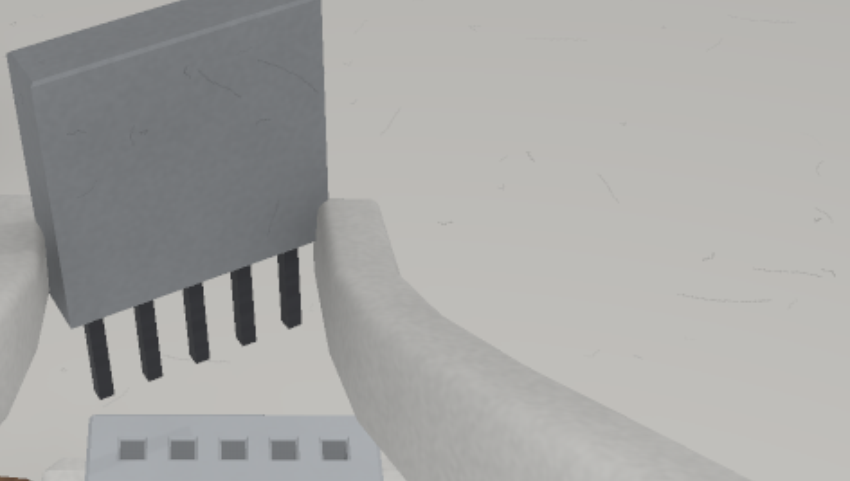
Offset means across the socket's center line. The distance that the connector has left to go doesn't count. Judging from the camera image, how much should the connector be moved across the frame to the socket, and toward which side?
3.4 mm toward the right
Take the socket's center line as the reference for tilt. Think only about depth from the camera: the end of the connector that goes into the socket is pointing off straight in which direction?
Toward the camera
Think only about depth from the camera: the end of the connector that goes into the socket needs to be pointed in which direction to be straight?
Away from the camera
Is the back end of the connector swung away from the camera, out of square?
Yes
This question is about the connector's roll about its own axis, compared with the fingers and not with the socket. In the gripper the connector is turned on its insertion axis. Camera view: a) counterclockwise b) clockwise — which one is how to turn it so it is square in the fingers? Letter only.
b
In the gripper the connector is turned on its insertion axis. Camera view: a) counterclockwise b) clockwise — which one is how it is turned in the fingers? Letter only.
a
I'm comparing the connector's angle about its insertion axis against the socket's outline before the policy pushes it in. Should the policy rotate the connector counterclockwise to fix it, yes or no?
No.
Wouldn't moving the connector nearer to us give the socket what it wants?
Yes
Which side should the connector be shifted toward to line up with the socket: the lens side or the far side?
the lens side
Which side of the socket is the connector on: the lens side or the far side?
the far side
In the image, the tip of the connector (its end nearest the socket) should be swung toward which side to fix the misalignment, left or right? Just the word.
left
